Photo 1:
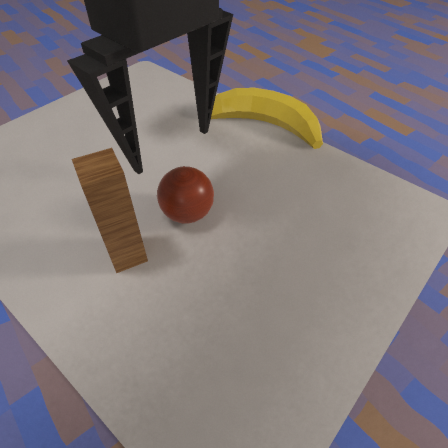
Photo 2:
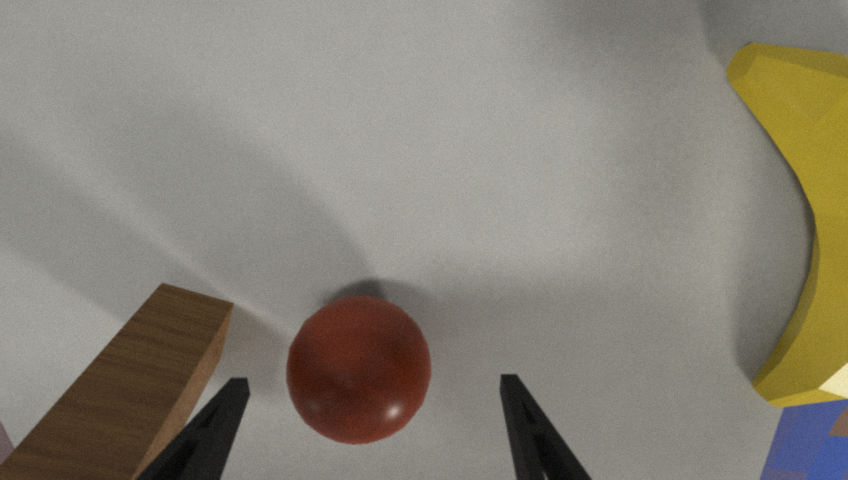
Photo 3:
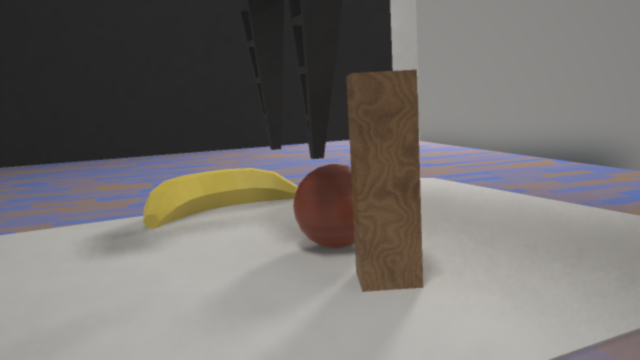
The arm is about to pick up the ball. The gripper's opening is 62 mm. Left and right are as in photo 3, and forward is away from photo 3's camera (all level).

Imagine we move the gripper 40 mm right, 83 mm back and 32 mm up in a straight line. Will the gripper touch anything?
Yes.
